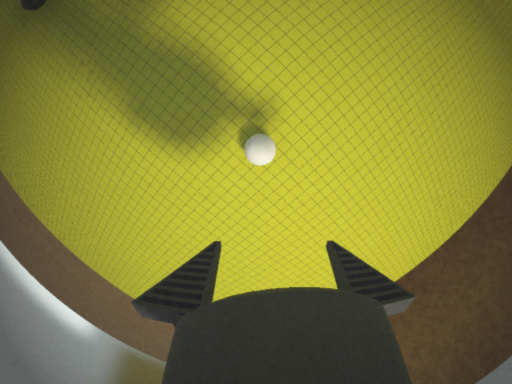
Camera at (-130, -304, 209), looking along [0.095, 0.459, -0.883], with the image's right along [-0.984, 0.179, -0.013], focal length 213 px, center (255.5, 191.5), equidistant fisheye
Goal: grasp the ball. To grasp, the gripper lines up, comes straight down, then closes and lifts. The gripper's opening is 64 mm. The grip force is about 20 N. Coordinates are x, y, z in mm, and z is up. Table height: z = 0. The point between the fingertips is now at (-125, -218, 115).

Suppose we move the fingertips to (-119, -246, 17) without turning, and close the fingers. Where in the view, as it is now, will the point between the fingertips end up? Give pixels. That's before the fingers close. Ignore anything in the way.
(258, 151)

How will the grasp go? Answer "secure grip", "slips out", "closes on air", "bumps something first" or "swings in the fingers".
secure grip

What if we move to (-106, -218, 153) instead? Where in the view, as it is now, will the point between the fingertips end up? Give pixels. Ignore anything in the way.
(241, 302)

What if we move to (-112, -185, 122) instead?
(263, 289)
